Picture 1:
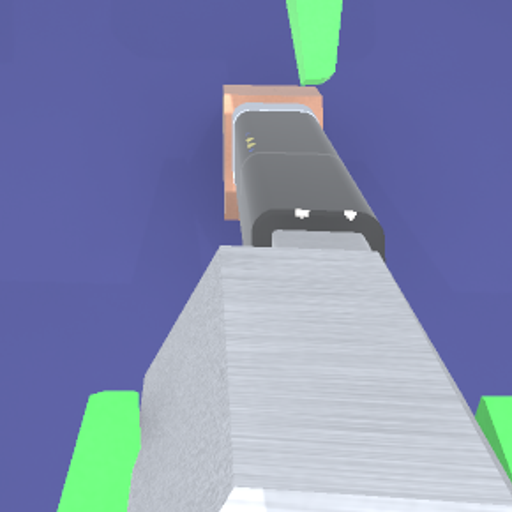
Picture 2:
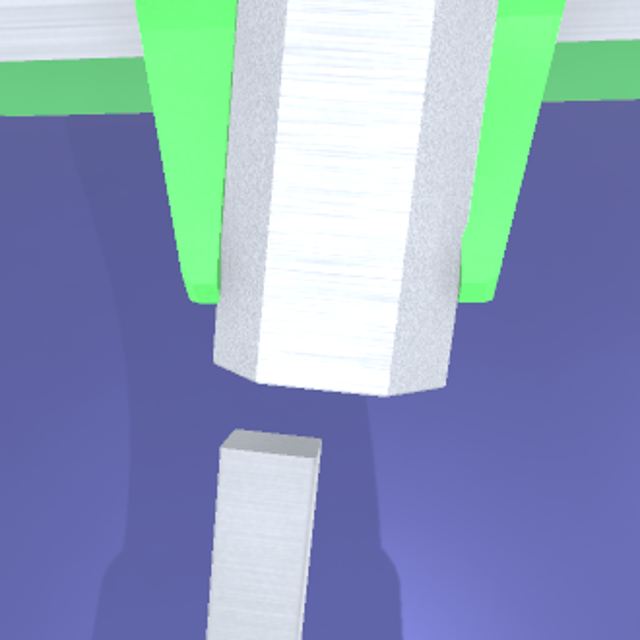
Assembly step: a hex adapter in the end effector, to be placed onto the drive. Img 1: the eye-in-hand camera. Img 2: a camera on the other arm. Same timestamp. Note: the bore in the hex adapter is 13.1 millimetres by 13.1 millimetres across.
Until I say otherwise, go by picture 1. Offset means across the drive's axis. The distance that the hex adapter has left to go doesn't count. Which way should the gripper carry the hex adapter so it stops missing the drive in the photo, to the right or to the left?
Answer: It should carry it to the right.
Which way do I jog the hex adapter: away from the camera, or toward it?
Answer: away
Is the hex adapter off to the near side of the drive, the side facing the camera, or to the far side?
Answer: near
